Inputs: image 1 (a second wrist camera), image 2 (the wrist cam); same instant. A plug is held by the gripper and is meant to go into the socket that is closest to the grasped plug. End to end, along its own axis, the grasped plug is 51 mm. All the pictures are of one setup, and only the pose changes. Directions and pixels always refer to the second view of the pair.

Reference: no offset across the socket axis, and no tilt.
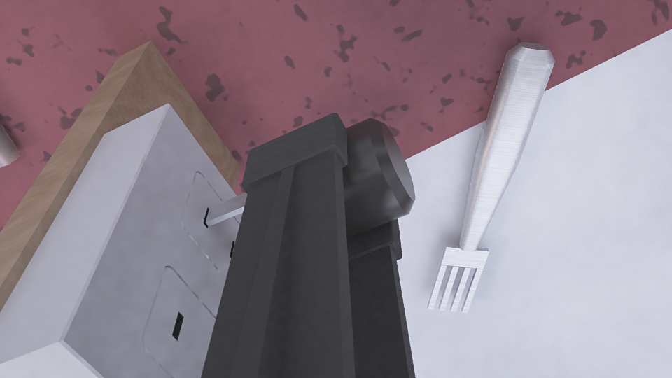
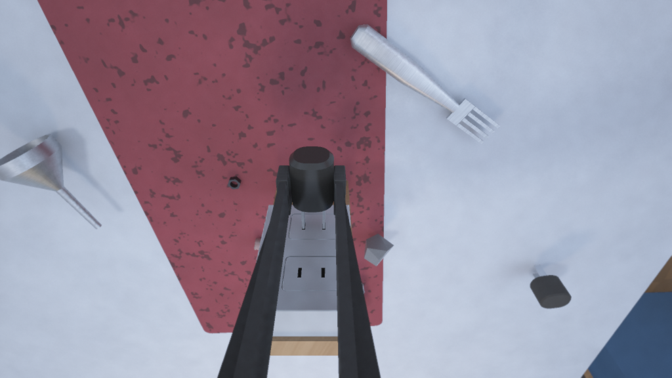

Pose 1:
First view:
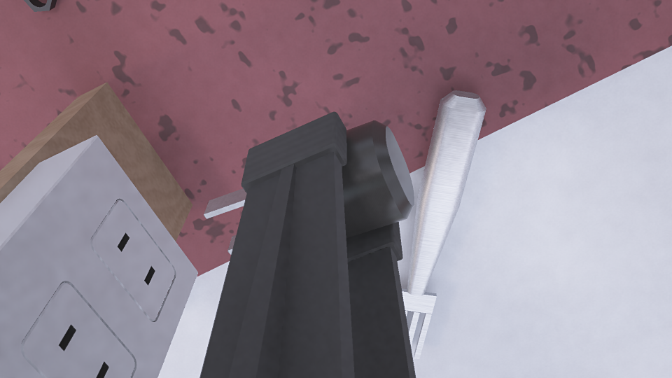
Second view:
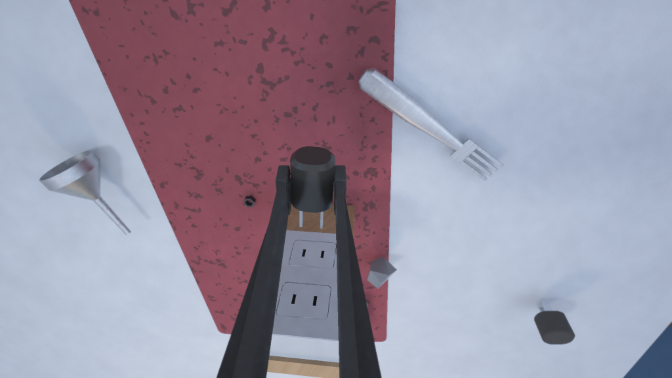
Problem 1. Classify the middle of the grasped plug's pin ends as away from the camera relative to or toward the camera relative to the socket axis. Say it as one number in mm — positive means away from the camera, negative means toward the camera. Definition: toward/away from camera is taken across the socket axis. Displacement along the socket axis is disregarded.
-1.7

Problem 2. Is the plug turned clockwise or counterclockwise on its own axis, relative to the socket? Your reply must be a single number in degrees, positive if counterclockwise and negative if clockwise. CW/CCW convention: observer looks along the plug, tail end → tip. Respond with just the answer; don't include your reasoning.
+3

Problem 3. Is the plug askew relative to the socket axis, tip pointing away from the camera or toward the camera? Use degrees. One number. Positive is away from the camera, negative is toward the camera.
+2
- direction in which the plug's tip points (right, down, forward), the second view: [-0.05, 0.79, 0.61]

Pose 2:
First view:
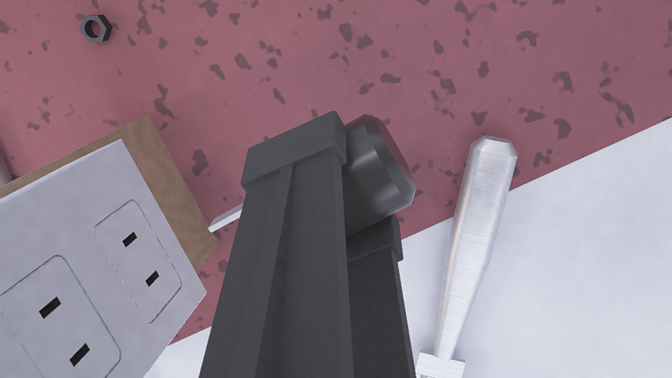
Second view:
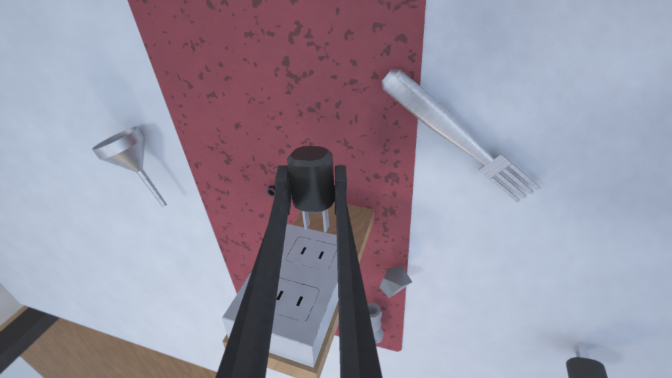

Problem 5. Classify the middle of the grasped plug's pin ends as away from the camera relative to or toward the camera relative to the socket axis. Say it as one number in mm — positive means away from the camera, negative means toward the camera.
-3.3

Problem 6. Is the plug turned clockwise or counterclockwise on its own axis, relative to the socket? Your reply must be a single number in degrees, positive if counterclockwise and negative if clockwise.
+3

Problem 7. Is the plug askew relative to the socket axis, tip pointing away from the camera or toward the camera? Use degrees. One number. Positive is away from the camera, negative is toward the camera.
-6
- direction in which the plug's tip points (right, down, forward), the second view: [0.06, 0.86, 0.51]

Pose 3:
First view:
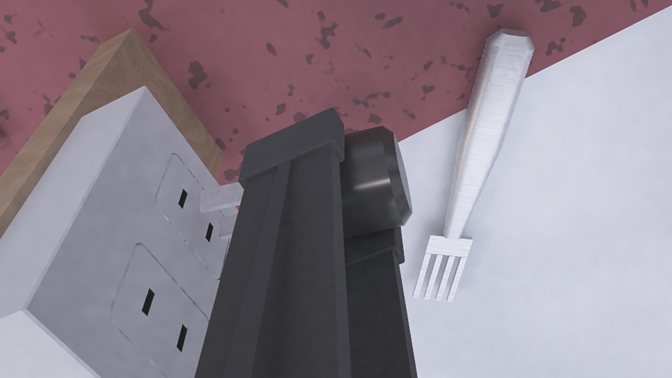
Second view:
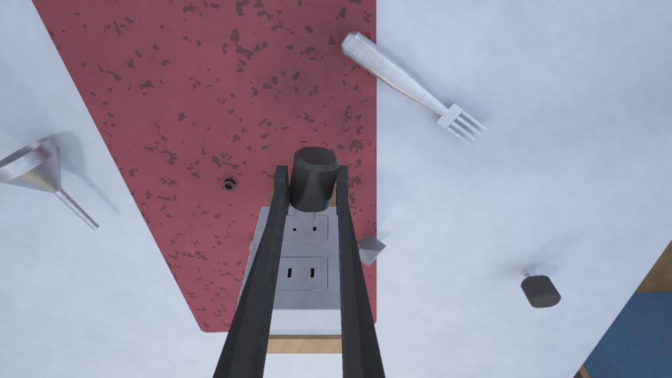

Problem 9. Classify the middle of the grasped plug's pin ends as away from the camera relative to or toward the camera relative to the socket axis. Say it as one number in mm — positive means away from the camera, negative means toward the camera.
-3.2

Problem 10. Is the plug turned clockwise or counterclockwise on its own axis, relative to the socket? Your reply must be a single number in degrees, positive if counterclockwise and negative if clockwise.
+16

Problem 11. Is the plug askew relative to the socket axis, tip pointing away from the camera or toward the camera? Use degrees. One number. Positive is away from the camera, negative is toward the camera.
+2
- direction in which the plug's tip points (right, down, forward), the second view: [-0.19, 0.79, 0.59]
